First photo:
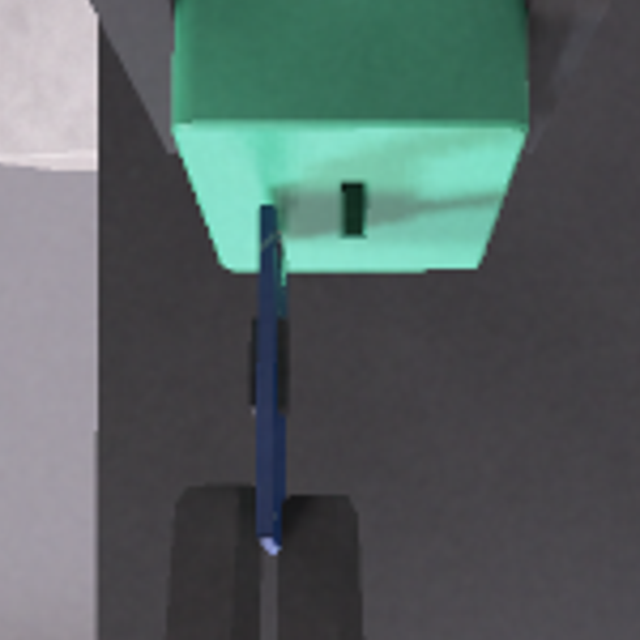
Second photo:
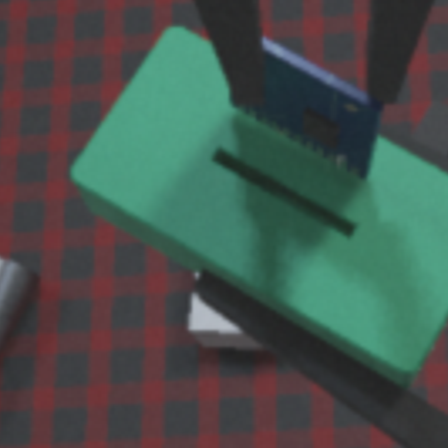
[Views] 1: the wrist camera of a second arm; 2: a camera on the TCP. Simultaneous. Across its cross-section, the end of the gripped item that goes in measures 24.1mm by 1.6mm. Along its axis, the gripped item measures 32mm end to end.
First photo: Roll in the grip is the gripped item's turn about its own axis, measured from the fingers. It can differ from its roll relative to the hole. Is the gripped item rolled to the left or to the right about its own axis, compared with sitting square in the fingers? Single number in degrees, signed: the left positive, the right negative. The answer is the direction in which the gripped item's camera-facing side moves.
-30
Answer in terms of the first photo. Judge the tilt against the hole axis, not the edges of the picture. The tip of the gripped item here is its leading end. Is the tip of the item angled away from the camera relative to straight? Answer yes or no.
yes
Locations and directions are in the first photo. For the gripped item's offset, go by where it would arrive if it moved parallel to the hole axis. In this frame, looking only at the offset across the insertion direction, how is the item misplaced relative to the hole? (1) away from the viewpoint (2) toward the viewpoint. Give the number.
1
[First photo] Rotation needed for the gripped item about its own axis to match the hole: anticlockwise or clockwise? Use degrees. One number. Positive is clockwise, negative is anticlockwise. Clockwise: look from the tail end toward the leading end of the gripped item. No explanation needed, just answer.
1
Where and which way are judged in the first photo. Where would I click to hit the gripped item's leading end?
(274, 234)
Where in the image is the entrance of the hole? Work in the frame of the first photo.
(353, 212)
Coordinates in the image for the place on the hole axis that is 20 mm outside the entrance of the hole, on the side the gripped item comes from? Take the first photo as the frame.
(354, 408)
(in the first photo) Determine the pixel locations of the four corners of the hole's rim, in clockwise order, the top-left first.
(342, 182), (365, 182), (363, 238), (343, 238)
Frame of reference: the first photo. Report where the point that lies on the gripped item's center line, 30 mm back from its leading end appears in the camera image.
(271, 531)
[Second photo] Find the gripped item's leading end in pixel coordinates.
(299, 139)
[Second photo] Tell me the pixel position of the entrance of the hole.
(284, 192)
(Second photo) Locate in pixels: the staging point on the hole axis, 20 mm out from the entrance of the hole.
(280, 150)
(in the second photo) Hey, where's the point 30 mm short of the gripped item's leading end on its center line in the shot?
(302, 68)
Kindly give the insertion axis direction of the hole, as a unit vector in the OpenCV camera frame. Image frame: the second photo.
[-0.01, 0.32, 0.95]
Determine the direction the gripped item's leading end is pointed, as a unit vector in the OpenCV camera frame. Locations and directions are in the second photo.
[-0.04, 0.30, 0.95]
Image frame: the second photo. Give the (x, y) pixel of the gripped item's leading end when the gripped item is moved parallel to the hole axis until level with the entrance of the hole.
(300, 143)
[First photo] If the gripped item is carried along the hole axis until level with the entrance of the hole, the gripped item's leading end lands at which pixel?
(274, 216)
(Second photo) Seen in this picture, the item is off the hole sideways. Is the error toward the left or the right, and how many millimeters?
Toward the right, 3.0 mm
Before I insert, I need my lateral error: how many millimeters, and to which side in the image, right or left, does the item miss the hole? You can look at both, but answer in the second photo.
3.0 mm, right
